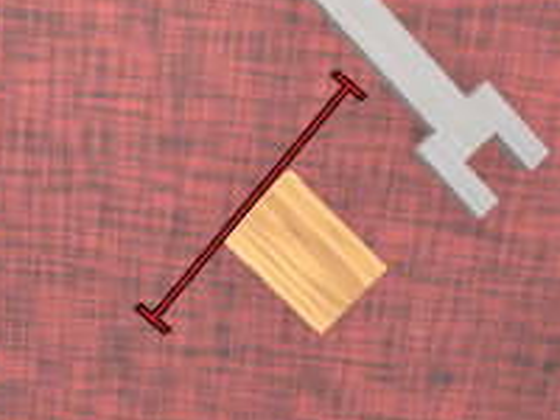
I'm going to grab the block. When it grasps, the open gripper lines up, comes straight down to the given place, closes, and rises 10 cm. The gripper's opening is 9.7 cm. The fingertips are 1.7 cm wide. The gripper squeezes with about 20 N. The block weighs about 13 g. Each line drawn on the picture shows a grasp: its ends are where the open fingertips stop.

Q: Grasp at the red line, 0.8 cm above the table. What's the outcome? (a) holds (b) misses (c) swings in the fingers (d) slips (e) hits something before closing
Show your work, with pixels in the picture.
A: Open fingertips: (152, 319) and (348, 85)
Way in: clear.
The fingers overlap it by 0.9 cm from their tips.
Width at the pads: 2.9 cm
Once gripped, the pads press on it head-on.
Weight: about 13 g
Center of mass: (303, 251), 2.0 cm horizontally from the middle of where it's gripped
The pads can hold that.
Answer: a
